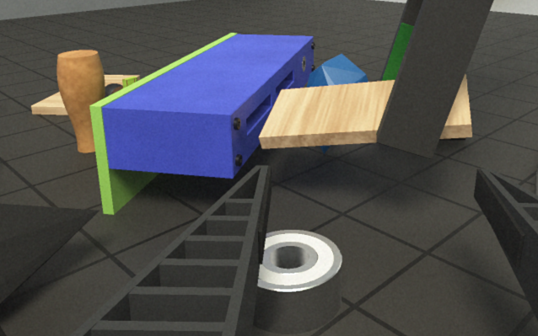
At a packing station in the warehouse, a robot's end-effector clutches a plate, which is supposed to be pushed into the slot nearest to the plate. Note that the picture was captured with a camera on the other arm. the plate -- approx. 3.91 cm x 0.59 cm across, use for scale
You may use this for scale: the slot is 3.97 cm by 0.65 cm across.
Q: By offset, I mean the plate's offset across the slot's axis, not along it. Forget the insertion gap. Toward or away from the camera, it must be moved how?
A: Away from the camera
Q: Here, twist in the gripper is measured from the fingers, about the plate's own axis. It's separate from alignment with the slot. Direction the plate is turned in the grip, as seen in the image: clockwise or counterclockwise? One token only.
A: counterclockwise
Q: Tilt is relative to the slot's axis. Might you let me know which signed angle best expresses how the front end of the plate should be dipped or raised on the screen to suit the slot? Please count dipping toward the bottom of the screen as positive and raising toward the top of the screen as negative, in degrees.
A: -7°
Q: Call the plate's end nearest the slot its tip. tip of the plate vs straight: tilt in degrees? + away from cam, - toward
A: +5°
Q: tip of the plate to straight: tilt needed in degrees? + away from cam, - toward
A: -5°
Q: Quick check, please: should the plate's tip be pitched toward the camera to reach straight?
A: Yes
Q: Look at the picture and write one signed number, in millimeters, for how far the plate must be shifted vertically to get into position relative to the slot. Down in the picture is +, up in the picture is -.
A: -2.1 mm
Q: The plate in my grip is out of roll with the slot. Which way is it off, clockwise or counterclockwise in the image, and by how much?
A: Counterclockwise, by 14°.
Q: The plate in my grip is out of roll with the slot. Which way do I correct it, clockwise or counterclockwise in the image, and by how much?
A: Clockwise, by 14°.
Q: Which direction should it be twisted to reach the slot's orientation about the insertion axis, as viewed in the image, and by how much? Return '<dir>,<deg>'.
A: clockwise,14
